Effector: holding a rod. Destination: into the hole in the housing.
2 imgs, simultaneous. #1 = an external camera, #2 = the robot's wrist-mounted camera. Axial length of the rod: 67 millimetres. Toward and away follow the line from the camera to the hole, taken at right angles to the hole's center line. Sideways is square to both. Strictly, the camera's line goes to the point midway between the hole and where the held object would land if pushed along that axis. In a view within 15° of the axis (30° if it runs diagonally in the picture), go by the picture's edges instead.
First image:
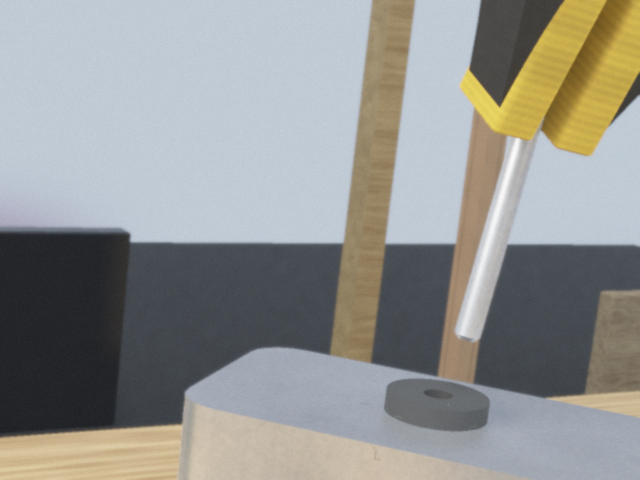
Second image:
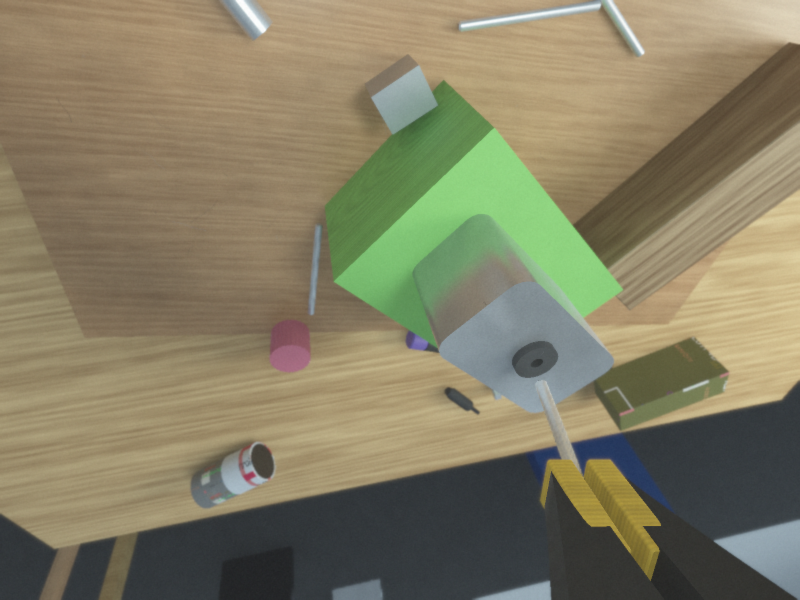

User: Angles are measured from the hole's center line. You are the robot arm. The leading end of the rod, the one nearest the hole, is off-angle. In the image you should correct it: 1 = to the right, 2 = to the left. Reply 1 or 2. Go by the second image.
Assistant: 2
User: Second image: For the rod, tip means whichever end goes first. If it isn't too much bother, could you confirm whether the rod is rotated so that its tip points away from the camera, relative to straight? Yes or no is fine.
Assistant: Yes
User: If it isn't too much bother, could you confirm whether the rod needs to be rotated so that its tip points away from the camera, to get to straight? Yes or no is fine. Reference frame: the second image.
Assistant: No
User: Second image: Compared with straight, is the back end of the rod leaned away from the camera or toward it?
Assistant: Toward the camera
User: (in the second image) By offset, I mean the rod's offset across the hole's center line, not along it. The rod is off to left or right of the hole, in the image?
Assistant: Left
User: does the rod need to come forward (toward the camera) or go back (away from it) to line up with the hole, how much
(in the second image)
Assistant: back, 3 mm
